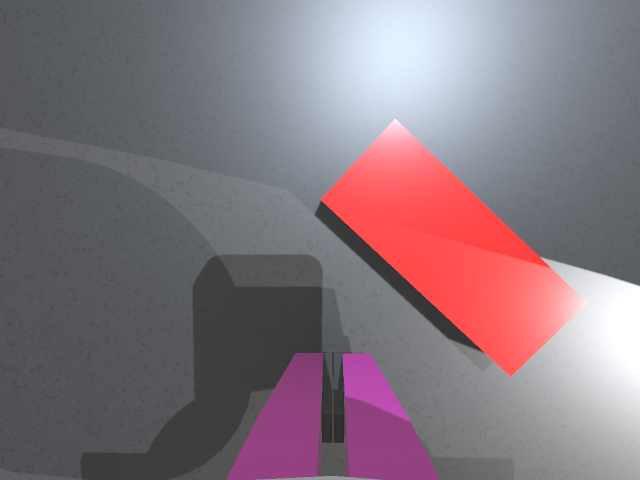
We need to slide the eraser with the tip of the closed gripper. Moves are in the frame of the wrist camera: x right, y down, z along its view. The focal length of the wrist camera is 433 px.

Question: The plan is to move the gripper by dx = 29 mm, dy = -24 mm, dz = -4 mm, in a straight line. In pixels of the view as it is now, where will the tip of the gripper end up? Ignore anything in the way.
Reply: [452, 273]

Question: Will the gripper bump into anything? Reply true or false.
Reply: true
